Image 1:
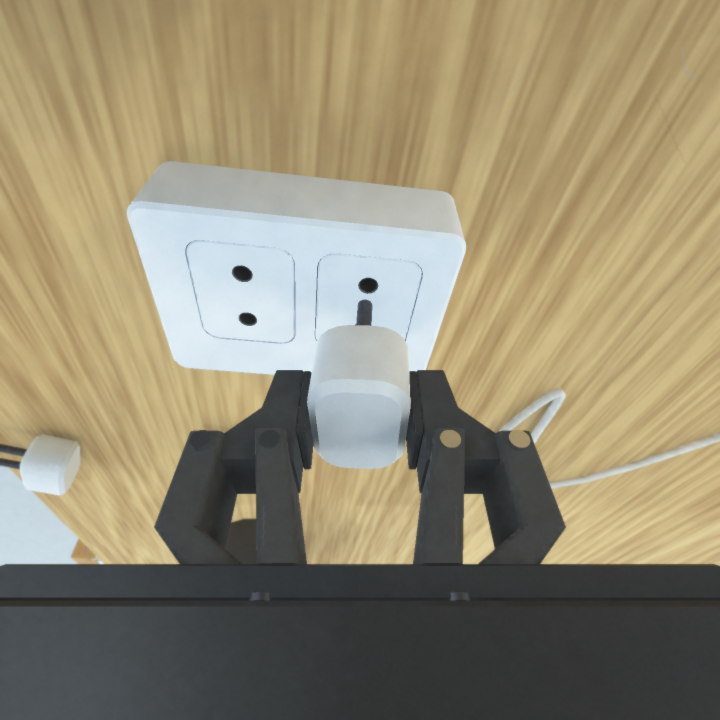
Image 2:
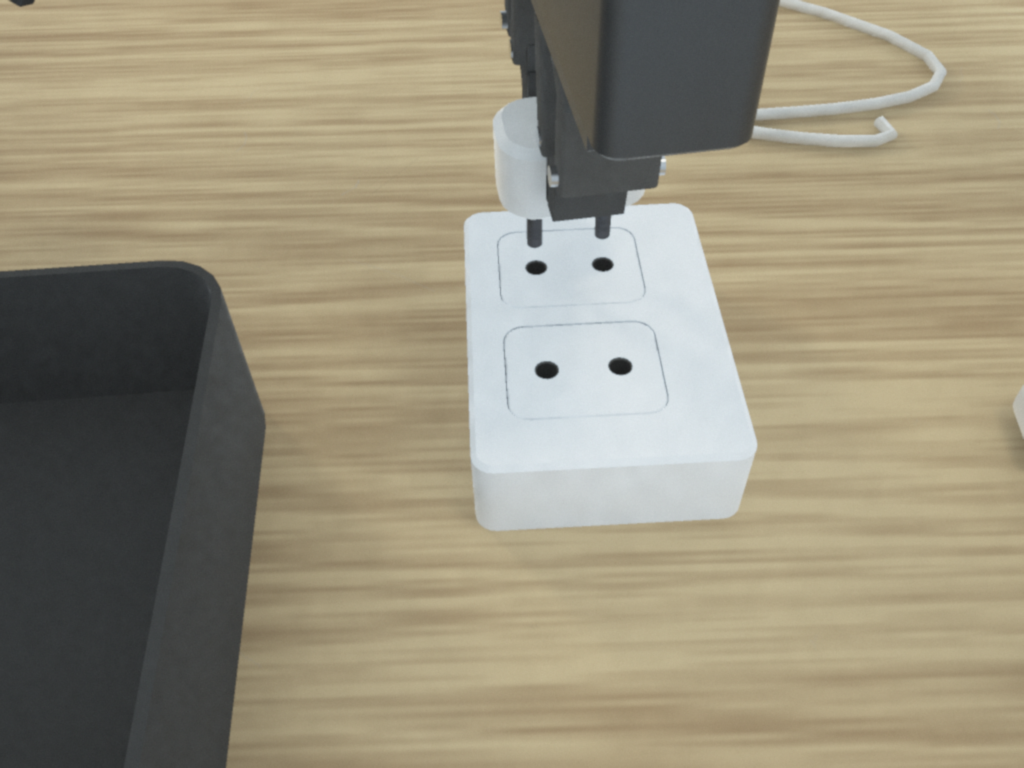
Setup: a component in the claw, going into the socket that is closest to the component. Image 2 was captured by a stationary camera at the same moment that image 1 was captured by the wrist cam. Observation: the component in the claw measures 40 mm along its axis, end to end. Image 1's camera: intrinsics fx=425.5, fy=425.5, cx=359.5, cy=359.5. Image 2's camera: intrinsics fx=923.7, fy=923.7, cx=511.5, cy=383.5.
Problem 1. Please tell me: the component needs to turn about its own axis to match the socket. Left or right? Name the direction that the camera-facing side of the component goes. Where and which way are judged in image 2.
left

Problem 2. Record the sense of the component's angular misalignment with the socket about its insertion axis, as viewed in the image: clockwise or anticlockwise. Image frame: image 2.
anticlockwise

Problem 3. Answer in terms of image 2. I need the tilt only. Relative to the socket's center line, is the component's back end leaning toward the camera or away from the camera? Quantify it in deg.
toward, 2 deg

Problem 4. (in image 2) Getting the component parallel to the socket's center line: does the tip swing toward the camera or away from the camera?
toward
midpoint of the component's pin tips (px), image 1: (364, 327)
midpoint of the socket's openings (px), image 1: (364, 308)
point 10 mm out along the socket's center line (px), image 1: (364, 329)
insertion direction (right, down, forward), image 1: [0.02, -0.74, 0.67]
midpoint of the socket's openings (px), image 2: (569, 265)
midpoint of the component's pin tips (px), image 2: (568, 239)
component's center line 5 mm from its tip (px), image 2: (568, 226)
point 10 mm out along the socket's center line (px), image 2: (570, 238)
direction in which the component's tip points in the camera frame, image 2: [0.03, 0.63, 0.78]
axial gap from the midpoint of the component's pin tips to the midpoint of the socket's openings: 9.7 mm
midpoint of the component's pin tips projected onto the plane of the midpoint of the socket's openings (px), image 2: (567, 266)
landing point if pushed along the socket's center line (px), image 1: (365, 307)
